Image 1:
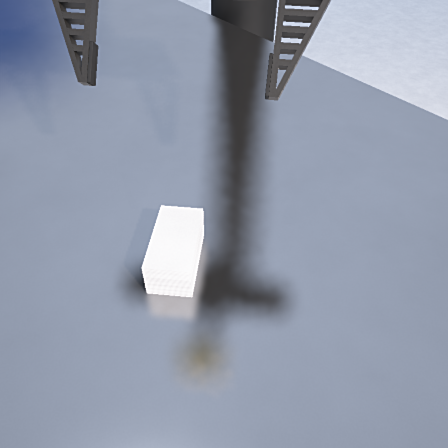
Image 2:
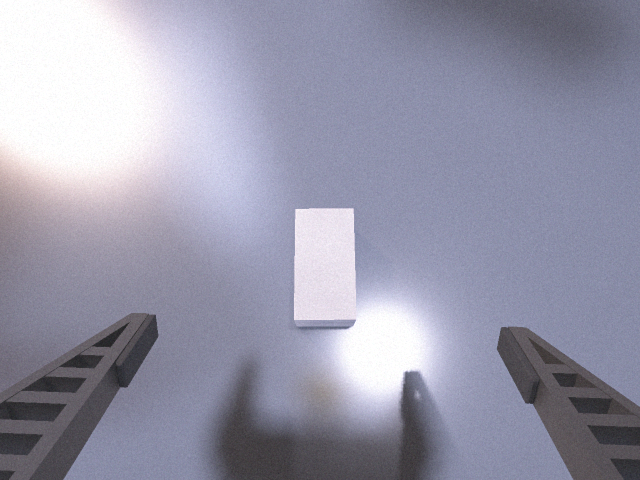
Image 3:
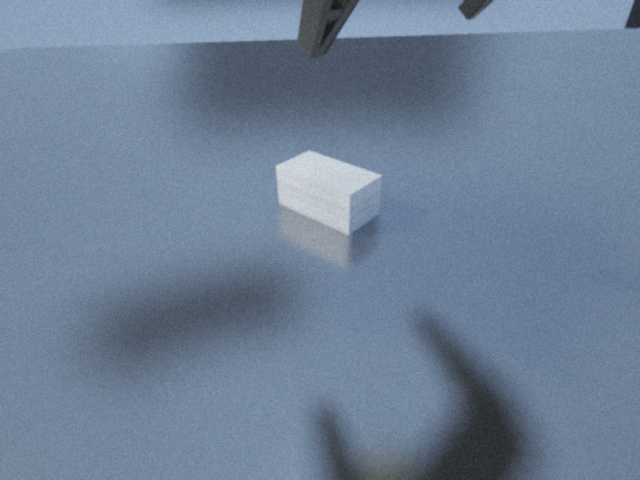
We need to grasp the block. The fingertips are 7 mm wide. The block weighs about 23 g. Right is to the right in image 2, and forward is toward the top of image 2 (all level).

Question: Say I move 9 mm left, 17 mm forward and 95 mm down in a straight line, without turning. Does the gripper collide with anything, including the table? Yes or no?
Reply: Yes
